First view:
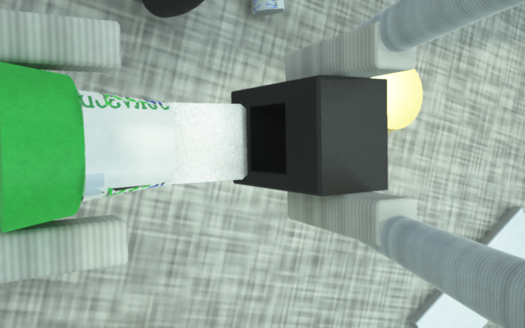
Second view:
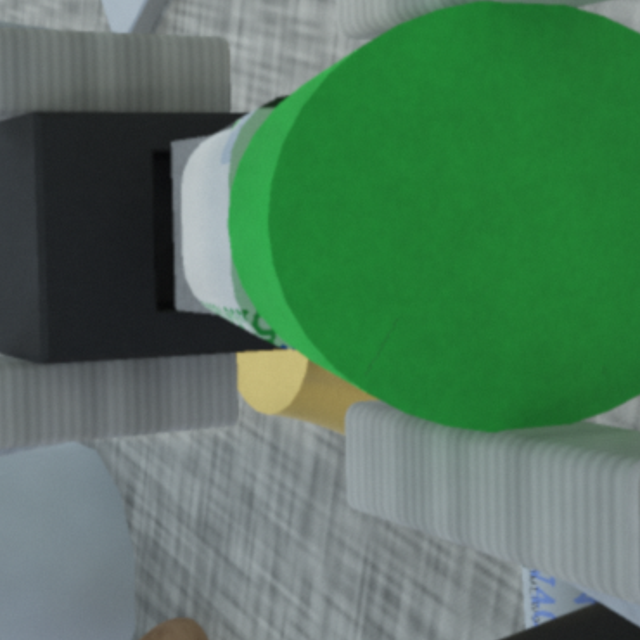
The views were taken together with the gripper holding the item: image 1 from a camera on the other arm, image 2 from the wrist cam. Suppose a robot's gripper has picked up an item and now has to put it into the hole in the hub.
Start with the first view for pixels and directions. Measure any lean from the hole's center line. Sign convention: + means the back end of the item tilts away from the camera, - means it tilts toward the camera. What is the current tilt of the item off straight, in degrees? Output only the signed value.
+2

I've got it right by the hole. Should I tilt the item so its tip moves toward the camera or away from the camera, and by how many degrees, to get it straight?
Tip away from the camera, 2°

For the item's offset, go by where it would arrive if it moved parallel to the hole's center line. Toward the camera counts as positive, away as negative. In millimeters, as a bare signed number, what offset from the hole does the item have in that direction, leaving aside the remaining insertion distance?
3.6

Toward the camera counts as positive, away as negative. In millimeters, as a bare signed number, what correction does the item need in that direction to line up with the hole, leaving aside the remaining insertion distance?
-3.6
